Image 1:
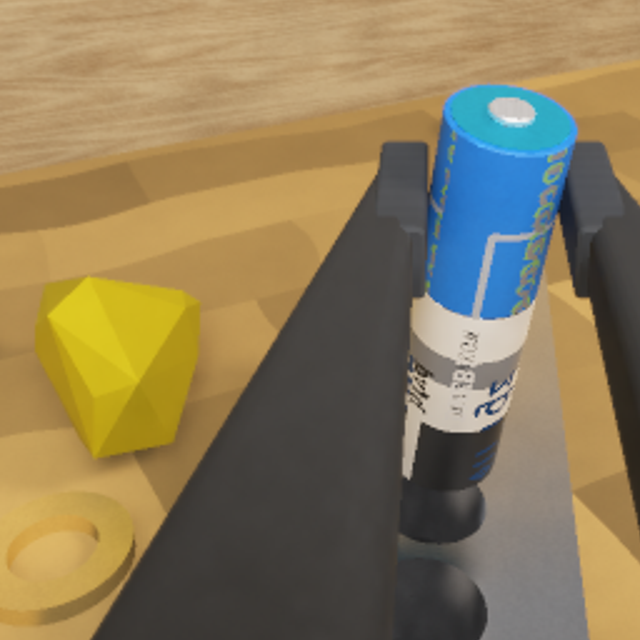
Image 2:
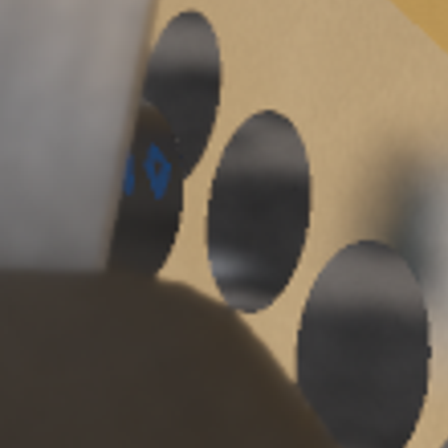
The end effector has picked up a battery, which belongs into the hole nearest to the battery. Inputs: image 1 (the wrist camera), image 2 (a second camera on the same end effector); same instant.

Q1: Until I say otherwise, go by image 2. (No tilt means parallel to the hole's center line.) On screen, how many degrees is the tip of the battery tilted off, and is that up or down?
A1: 3.0°, up
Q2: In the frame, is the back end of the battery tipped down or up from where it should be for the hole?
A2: down
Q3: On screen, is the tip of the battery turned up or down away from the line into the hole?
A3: up
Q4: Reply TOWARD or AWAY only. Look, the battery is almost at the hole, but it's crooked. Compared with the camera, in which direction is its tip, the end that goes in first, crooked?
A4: AWAY
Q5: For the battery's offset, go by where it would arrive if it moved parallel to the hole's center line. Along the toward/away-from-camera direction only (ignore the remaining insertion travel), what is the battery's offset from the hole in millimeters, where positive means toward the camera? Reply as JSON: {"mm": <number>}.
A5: {"mm": 1.0}
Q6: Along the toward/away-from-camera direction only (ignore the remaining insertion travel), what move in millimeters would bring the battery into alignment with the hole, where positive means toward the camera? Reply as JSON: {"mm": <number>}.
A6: {"mm": -1.0}
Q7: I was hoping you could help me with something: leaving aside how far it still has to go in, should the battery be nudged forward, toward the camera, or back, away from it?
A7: back
